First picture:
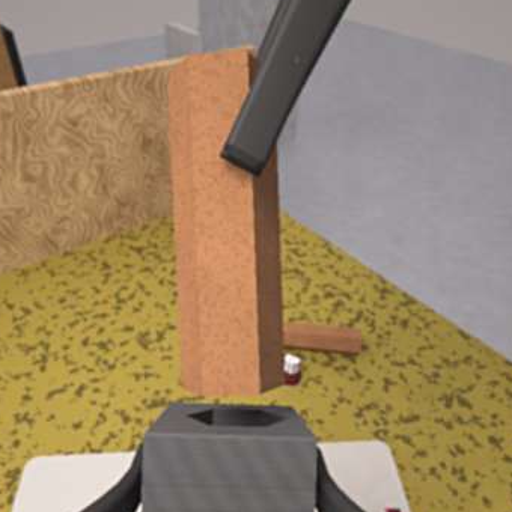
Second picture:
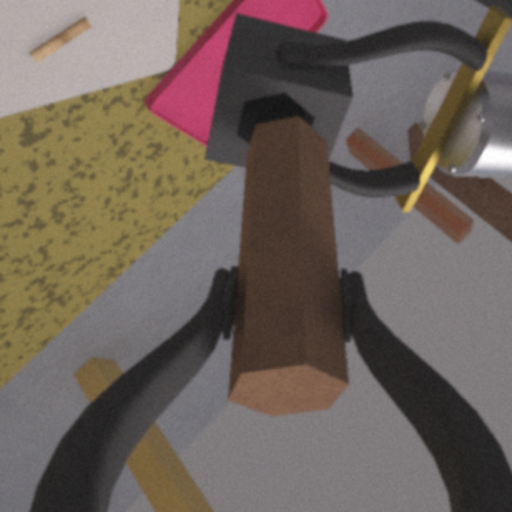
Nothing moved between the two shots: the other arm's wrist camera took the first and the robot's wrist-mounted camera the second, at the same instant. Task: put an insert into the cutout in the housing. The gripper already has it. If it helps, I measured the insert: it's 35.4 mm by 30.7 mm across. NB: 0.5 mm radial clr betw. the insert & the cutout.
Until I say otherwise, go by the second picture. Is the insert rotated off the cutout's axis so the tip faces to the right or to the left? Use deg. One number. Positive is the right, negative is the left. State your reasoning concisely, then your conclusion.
Tip at (286, 147)
50 mm back along its center line: (286, 241)
If it were straight, that would be at (281, 233)
The difference has a component of 5.4 px to the right
At about 2.81 px/mm, that's 5.4 / 2.81 = 1.9 mm
Its rear end leans asin(1.9 / 50) = 2° that way, so its tip points to the left
Answer: -2

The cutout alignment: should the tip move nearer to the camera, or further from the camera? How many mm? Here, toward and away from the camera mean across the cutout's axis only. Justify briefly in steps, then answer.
The second picture: tip at (286, 147), cutout at (275, 126)
The first picture: tip at (233, 386), cutout at (236, 416)
Let g be the gap along the axis, d the offset away from the second picture's camera, and s the offset to the right in the second picture
s ≈ 5.4 mm
In the second picture it looks 8.7 mm out along the axis: 0.58 g + 0.81 d - 0.02 s = 8.7
In the first picture it looks 10.2 mm out along the axis: 0.98 g - 0.04 d - 0.19 s = 10.2
Solving: g = 11.6 mm, d = 2.6 mm
Answer: nearer, 2.6 mm

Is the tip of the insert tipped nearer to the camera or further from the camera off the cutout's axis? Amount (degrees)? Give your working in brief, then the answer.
Tip at (286, 147)
50 mm back along its center line: (286, 241)
If it were straight, that would be at (281, 233)
The difference has a component of 7.6 px further from the camera
At about 1.93 px/mm, that's 7.6 / 1.93 = 3.9 mm
Its rear end leans asin(3.9 / 50) = 4° that way, so its tip points nearer to the camera
Answer: nearer, 4°

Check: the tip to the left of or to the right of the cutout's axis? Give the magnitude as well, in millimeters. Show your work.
Tip at (286, 147), cutout at (275, 126)
Gap along the axis ≈ 11.5 mm
Pushed straight in, it lands at (287, 131)
Its miss has a component of 12.0 px to the right
Scale that way ≈ 2.25 px/mm
Offset = 12.0 / 2.25 = 5.3 mm
Answer: right, 5.3 mm

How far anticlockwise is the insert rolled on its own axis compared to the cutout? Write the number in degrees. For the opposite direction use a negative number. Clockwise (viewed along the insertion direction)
-2

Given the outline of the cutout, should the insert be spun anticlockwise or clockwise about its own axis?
anticlockwise
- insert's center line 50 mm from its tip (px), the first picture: (227, 239)
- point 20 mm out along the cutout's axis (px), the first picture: (238, 360)
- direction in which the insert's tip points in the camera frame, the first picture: [0.04, 1.00, 0.06]
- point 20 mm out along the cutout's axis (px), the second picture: (273, 154)
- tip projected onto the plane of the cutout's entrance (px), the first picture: (232, 419)

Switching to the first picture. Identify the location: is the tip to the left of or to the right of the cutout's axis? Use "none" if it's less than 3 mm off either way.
none

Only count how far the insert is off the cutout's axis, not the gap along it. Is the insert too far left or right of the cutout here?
left
